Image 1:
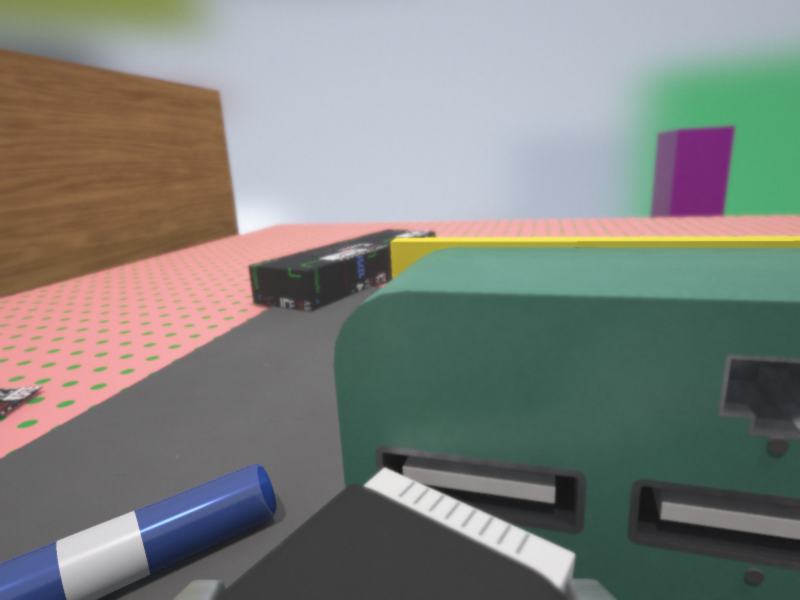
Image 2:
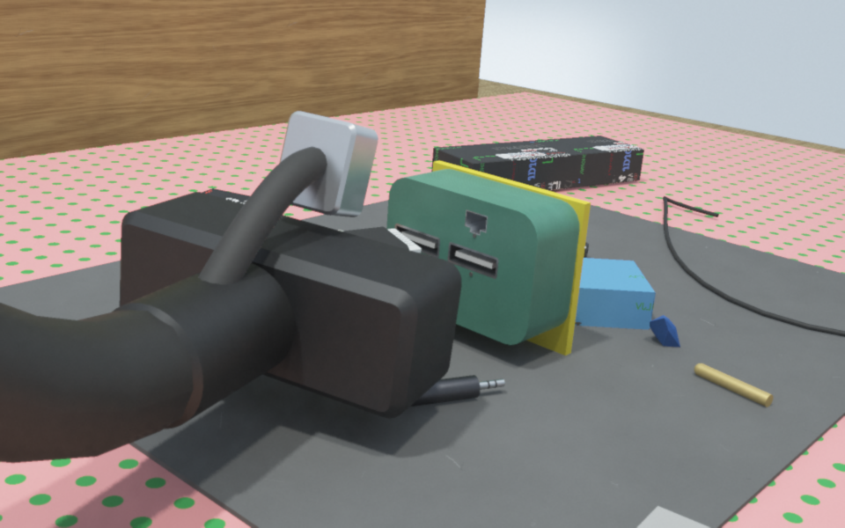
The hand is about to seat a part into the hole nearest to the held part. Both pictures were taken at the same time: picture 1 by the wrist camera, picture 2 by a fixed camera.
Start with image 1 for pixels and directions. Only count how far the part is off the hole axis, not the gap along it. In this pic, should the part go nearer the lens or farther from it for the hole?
Nearer
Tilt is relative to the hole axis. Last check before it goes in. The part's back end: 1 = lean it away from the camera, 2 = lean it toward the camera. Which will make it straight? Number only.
2
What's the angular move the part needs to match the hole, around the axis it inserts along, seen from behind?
3 degrees counterclockwise
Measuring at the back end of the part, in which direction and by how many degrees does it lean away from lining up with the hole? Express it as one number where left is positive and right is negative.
+18°
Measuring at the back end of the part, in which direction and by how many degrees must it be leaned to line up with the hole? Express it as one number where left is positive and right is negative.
-18°
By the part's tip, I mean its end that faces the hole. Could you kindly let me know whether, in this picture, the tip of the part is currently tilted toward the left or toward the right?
The tip is tilted toward the right.
